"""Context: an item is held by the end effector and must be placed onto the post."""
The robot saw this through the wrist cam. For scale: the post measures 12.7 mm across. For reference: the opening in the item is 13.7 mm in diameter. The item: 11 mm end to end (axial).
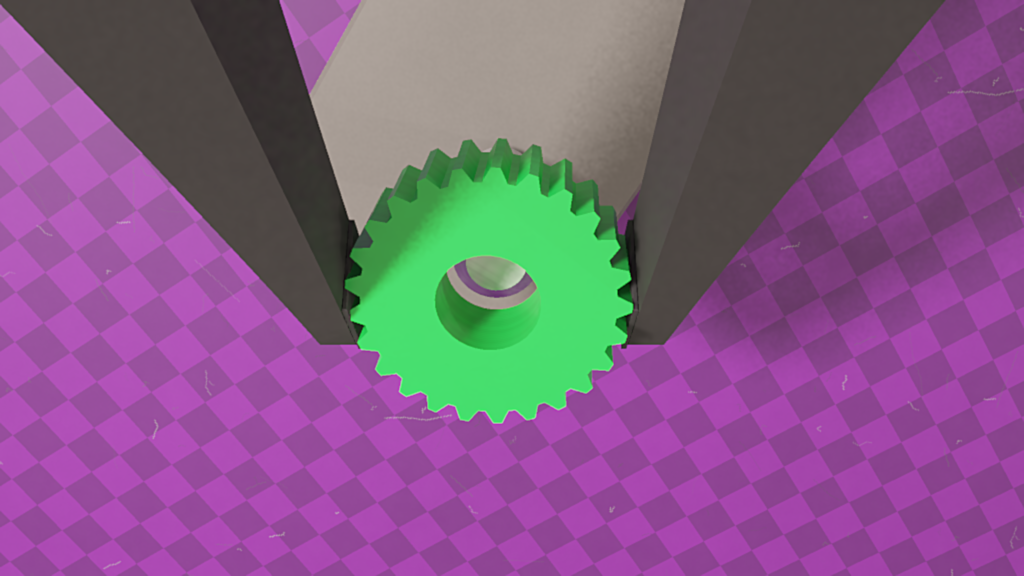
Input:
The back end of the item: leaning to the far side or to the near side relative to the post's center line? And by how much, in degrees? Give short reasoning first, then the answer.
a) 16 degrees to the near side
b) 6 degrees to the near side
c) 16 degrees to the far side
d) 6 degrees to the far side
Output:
If it were straight, the item would be seen about 20° from end-on
It's seen about 26° from end-on
Its back end leans 26 - 20 = 6° to the far side, so its leading end points to the near side
Answer: d
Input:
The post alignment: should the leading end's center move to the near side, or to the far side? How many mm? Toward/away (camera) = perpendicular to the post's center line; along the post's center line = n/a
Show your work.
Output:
Leading end at [494, 265], post at [496, 261]
Gap along the axis ≈ 2.1 mm
Pushed straight on, it lands at [495, 260]
Its miss has a component of 1.1 px to the near side
Scale that way ≈ 6.65 px/mm
Offset = 1.1 / 6.65 = 0.2 mm
Answer: Far side, 0.2 mm
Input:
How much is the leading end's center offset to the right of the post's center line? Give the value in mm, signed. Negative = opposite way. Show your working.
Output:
Leading end at [494, 265], post at [496, 261]
Gap along the axis ≈ 2.1 mm
Pushed straight on, it lands at [495, 260]
Its miss has a component of 1.5 px left
Scale that way ≈ 7.08 px/mm
Offset = 1.5 / 7.08 = 0.2 mm
Answer: -0.2
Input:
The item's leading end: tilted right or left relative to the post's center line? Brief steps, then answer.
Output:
Leading end at [494, 265]
10 mm back along its center line: [488, 298]
If it were straight, that would be at [493, 292]
The difference has a component of 4.1 px left
At about 7.73 px/mm, that's 4.1 / 7.73 = 0.5 mm
Its back end leans asin(0.5 / 10) = 3° that way, so its leading end points right
Answer: Right
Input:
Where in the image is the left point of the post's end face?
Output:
[465, 260]
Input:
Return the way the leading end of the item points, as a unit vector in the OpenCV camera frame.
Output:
[0.06, -0.45, 0.89]
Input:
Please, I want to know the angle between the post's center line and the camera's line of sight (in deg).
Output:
20 degrees
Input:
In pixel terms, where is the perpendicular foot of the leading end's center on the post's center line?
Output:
[496, 266]
